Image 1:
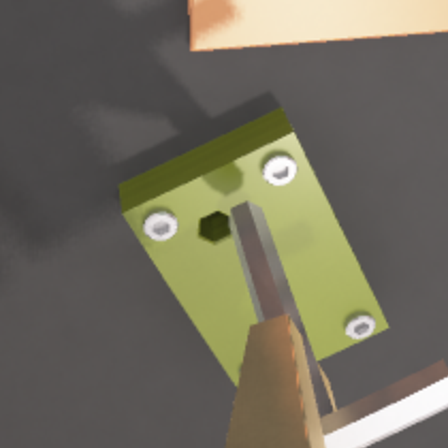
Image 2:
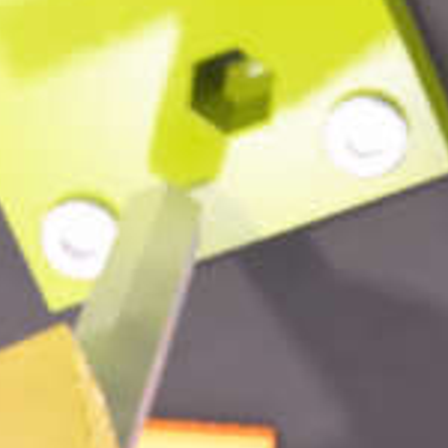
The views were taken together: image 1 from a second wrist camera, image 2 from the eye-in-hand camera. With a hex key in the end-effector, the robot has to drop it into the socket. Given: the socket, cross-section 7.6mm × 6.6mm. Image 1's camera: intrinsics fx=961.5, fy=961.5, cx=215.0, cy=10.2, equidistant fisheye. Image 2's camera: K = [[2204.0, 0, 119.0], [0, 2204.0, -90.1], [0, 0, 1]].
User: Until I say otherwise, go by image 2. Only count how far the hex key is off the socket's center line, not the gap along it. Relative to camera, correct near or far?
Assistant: Near

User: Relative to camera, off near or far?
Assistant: Far

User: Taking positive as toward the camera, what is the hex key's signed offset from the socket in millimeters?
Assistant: -8.7 mm

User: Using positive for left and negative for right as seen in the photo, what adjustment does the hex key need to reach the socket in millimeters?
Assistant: -1.7 mm
